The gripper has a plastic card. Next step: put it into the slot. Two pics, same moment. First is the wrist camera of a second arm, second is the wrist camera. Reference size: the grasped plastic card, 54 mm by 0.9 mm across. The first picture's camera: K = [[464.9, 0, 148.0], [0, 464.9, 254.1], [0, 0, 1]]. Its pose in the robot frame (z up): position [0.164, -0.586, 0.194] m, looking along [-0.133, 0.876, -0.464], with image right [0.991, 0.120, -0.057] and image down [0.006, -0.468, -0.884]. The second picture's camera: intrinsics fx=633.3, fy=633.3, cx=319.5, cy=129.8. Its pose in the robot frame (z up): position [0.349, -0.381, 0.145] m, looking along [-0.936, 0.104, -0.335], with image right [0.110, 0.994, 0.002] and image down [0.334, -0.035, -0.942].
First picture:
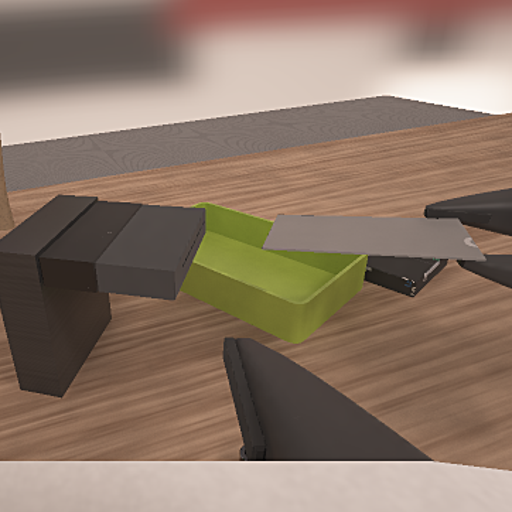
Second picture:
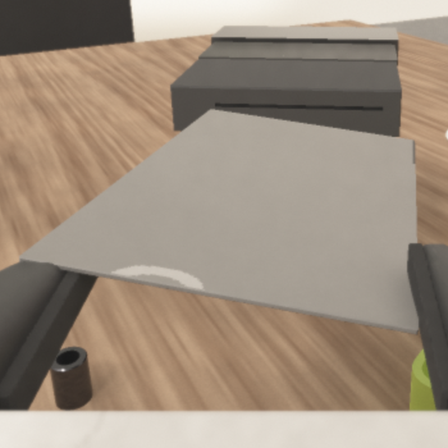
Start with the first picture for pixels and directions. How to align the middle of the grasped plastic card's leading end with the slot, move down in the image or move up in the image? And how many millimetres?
down, 9 mm

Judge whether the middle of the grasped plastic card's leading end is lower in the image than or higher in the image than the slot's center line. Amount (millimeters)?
higher, 9 mm

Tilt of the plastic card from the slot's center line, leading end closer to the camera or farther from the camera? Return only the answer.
farther

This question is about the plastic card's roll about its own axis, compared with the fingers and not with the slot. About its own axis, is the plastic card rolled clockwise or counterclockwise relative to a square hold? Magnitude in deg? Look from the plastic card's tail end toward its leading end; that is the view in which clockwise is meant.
clockwise, 7°

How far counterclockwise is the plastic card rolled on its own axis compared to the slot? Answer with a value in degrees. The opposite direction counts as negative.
-6

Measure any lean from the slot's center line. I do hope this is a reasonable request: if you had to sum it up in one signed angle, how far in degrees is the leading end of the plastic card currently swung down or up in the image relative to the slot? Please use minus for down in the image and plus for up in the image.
-2°

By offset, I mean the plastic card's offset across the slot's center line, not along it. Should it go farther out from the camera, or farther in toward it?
Farther in toward the camera, 3 mm.

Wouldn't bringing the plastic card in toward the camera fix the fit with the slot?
Yes

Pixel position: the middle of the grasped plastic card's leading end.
(270, 230)

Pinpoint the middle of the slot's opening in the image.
(194, 242)

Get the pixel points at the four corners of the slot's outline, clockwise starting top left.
(203, 221), (203, 223), (182, 267), (182, 265)

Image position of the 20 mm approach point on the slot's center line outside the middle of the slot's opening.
(232, 245)

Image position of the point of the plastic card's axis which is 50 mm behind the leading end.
(379, 234)

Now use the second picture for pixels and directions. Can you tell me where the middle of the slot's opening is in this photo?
(298, 107)

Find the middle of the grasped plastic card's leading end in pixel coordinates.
(311, 125)

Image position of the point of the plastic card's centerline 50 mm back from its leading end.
(270, 195)

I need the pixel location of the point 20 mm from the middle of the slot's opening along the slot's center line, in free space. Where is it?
(291, 127)

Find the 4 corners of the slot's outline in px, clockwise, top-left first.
(218, 103), (380, 106), (380, 110), (218, 107)

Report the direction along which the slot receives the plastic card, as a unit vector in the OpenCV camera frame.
[0.07, -0.33, 0.94]

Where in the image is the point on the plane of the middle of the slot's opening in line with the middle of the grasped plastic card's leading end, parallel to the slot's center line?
(320, 86)

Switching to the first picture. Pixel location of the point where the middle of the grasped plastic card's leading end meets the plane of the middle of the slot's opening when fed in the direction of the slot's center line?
(196, 224)
